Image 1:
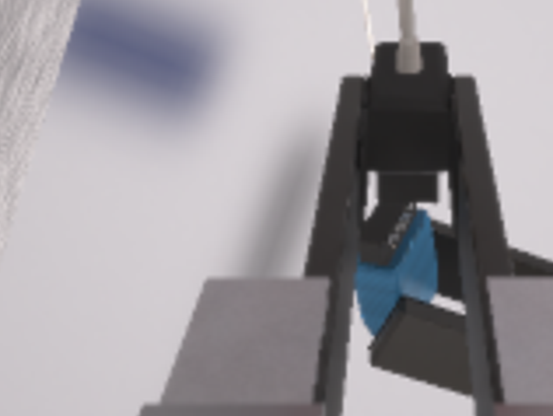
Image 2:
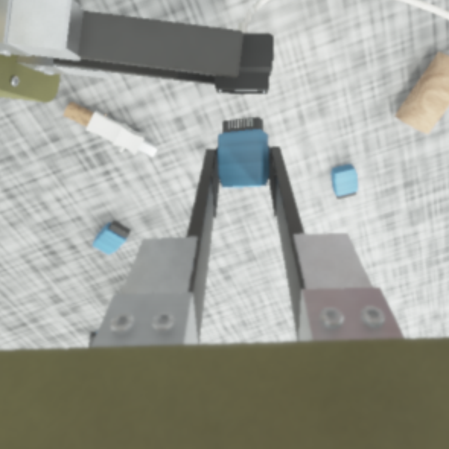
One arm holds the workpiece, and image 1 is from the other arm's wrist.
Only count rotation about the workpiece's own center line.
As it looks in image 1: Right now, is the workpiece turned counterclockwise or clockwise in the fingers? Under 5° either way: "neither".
clockwise
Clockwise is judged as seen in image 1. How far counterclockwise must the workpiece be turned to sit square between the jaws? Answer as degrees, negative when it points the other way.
21
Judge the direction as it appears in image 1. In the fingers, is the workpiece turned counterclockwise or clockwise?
clockwise
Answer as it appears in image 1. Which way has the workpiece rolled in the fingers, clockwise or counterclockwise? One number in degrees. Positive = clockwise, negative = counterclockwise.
21
